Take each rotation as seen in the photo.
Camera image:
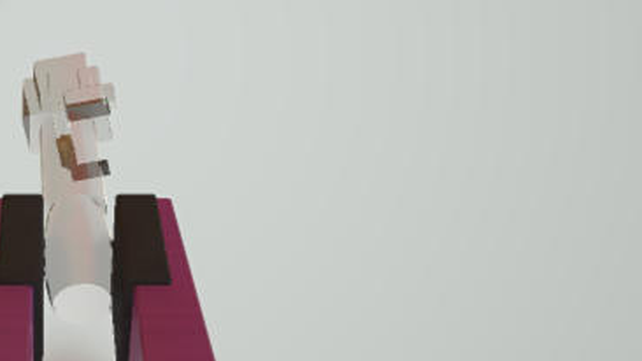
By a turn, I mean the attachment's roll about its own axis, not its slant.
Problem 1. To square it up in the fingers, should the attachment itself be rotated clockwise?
Yes
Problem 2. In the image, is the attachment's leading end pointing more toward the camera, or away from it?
Away
